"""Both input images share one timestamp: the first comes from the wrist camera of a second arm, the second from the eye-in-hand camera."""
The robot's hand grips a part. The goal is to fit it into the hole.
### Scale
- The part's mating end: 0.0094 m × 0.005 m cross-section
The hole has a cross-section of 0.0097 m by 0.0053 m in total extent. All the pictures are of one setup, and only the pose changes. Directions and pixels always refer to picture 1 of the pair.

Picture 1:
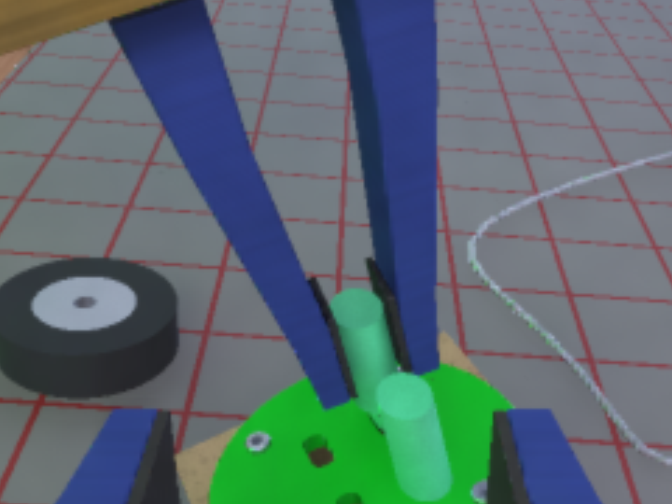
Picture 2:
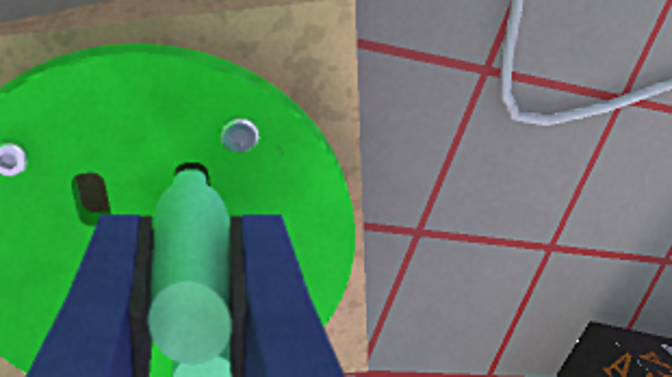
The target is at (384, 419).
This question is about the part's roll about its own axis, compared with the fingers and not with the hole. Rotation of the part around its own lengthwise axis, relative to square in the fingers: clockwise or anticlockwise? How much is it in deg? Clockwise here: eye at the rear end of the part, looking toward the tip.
anticlockwise, 7 degrees

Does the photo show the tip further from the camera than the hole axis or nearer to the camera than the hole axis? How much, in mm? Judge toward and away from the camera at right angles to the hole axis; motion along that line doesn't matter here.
nearer, 0.1 mm

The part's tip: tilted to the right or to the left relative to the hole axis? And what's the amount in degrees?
0 degrees

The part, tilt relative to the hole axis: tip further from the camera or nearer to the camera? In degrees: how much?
0 degrees

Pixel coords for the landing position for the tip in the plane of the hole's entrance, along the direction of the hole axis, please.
(384, 419)

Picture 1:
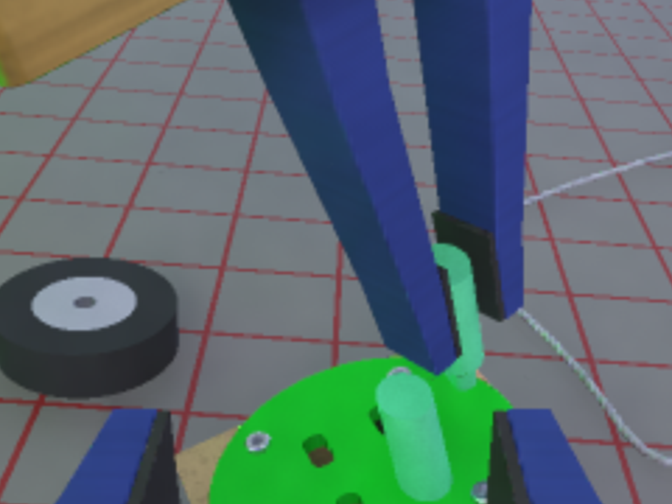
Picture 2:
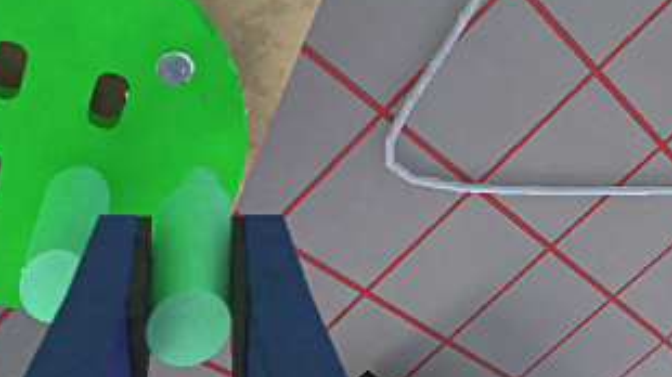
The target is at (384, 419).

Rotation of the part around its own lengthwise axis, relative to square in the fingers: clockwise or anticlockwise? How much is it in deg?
clockwise, 20 degrees

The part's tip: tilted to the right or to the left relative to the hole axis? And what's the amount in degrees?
left, 1 degree

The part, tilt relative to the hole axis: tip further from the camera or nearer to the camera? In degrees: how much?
further, 3 degrees

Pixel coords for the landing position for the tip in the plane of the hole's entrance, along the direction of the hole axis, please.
(464, 404)

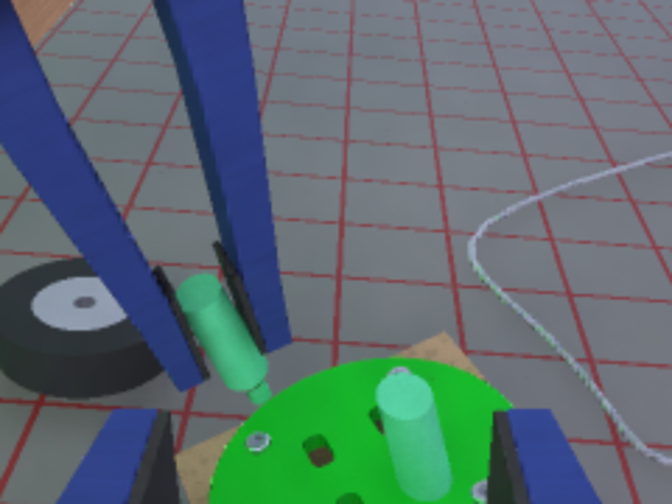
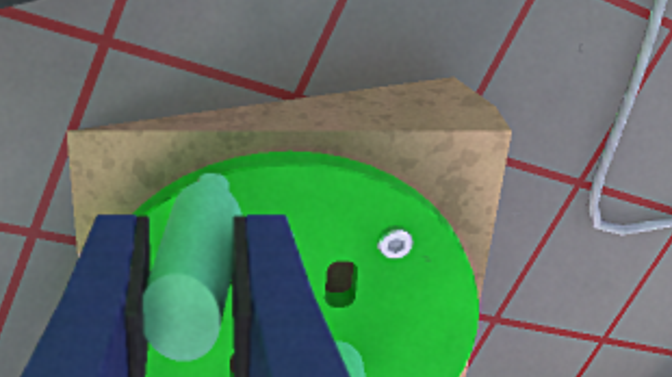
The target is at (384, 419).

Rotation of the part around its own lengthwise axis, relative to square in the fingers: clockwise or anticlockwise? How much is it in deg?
0 degrees

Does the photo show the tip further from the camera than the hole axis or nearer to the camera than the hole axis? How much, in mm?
further, 16.2 mm

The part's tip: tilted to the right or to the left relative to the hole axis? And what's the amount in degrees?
right, 8 degrees

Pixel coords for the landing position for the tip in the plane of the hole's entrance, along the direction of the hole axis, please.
(264, 406)

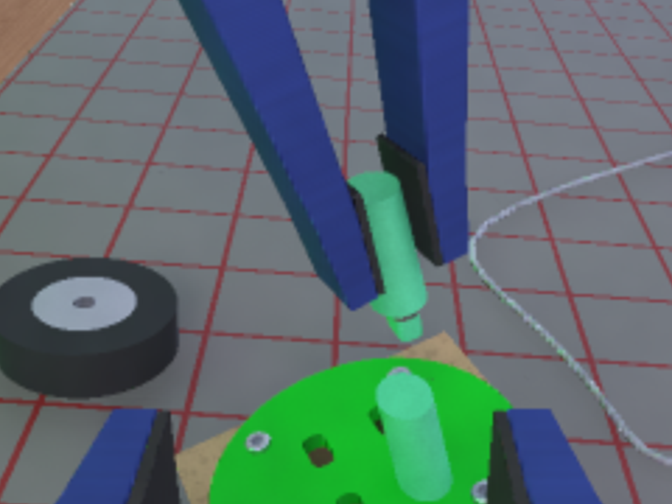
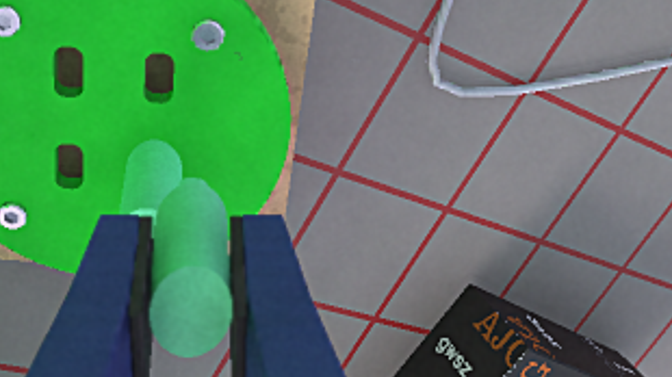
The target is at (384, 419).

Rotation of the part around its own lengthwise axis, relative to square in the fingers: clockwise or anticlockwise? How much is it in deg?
clockwise, 8 degrees

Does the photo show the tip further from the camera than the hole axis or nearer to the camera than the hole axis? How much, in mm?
nearer, 5.9 mm

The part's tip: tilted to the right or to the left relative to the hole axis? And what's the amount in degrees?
right, 1 degree

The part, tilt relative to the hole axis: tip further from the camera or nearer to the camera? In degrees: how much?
nearer, 6 degrees

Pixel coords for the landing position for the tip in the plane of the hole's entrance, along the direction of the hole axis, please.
(429, 428)

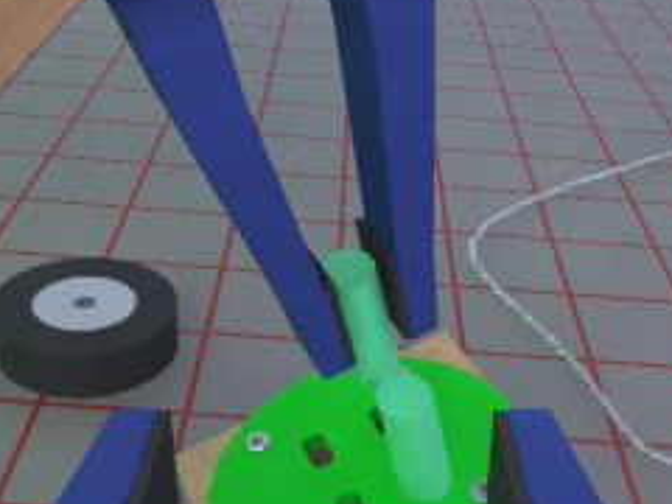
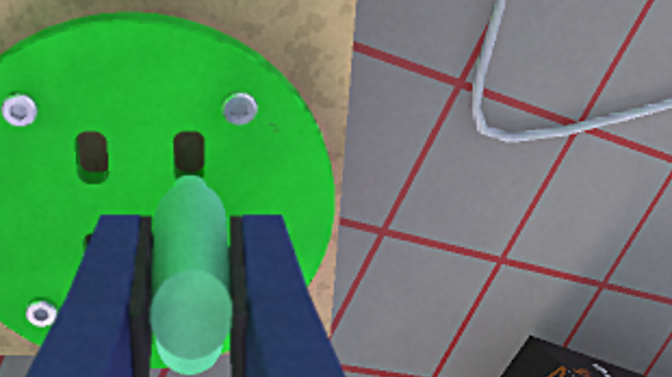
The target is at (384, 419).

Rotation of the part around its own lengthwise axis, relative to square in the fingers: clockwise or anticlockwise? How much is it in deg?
clockwise, 2 degrees

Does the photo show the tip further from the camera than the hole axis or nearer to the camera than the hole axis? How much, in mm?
nearer, 1.8 mm

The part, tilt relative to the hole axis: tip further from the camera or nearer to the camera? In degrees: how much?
nearer, 2 degrees

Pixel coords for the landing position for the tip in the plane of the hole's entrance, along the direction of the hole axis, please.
(389, 424)

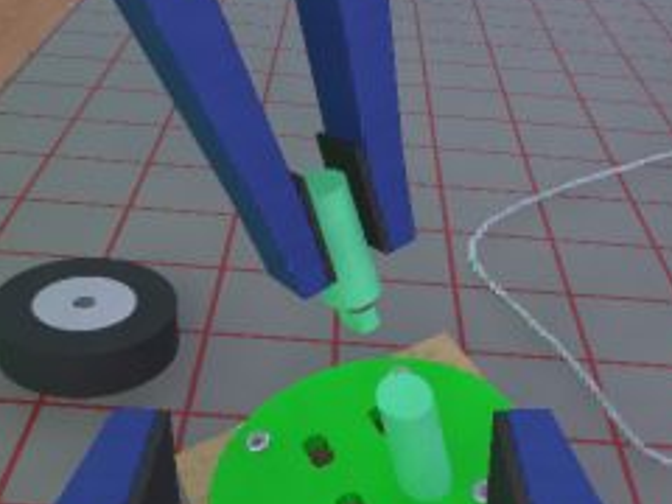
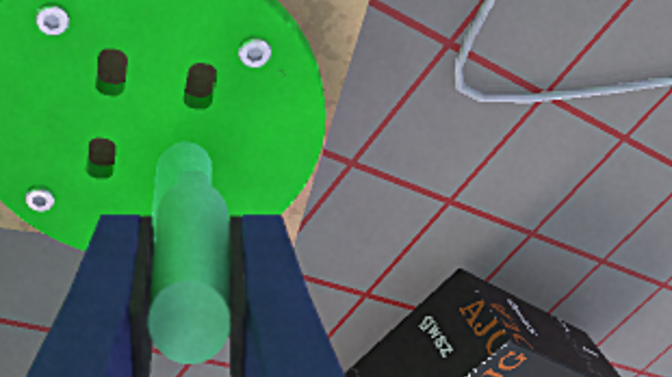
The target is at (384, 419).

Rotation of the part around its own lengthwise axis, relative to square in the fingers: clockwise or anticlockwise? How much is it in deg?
0 degrees

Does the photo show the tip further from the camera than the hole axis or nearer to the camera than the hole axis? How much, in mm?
nearer, 1.5 mm

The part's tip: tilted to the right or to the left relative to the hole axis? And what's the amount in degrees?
right, 2 degrees

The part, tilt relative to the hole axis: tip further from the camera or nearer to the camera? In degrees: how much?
nearer, 7 degrees

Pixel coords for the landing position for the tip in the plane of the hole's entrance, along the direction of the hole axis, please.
(387, 423)
